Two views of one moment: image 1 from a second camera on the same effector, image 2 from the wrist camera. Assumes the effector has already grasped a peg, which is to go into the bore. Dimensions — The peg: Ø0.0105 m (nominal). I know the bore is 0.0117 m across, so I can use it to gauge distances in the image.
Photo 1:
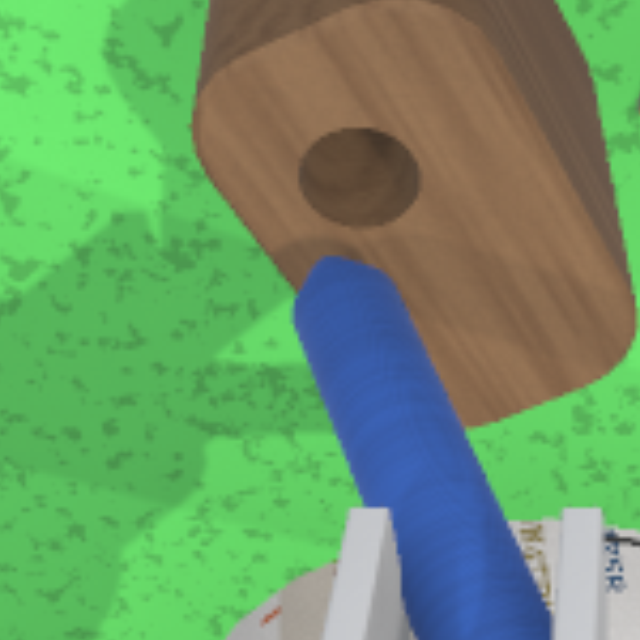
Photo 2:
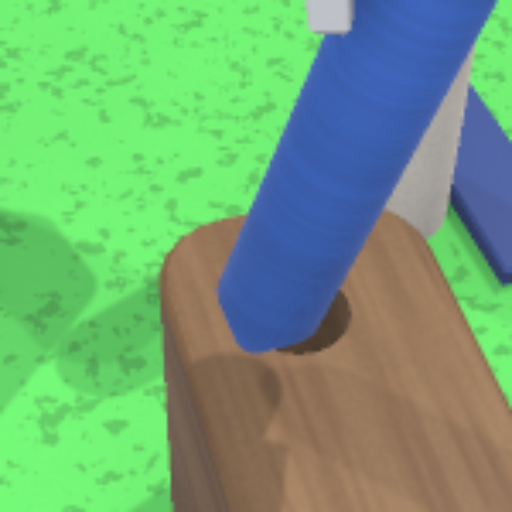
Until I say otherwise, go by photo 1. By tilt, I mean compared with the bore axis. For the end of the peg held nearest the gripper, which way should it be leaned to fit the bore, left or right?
left

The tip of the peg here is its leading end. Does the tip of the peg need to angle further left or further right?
Further right

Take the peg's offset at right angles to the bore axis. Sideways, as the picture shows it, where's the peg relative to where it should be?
Too far left

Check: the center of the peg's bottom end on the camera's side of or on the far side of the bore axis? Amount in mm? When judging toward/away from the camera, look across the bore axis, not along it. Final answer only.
Far side, 8 mm

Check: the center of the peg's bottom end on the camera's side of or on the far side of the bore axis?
Far side

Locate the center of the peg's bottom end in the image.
x=330, y=271

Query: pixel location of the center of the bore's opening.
x=360, y=179

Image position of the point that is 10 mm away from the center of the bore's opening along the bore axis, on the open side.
x=359, y=240

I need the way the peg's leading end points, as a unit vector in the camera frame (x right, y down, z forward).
[-0.40, -0.66, 0.64]

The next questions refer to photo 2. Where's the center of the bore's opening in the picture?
x=296, y=311

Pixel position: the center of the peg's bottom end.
x=252, y=338

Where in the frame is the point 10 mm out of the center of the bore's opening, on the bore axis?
x=301, y=246

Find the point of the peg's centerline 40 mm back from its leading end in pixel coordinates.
x=400, y=35

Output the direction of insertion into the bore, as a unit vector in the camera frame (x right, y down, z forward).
[-0.14, 0.61, 0.78]

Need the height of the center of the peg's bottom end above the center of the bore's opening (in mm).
4 mm

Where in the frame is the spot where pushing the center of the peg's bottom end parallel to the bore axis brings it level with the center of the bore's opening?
x=251, y=364

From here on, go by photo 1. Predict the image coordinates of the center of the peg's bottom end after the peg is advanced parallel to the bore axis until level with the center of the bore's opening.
x=330, y=245
